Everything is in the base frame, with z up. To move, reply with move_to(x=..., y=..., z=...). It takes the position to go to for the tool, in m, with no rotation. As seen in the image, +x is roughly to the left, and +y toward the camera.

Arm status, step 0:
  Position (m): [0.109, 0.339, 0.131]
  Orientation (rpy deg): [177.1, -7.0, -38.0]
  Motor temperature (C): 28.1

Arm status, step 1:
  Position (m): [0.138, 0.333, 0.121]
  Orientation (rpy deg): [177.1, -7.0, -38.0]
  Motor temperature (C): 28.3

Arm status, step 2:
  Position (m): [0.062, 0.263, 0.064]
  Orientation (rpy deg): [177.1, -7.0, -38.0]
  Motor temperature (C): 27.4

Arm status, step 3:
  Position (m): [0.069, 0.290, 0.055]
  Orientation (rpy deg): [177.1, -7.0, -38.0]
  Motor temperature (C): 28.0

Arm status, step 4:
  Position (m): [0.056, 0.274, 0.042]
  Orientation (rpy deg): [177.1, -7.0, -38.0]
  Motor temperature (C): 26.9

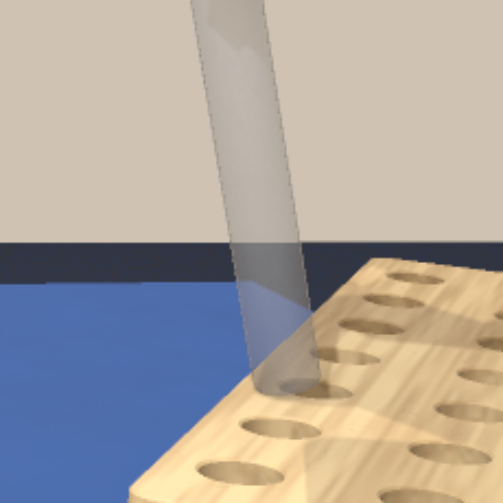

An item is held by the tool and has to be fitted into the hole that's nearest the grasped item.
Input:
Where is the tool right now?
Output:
[0.056, 0.274, 0.042]
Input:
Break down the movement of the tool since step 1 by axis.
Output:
[-0.082, -0.059, -0.079]
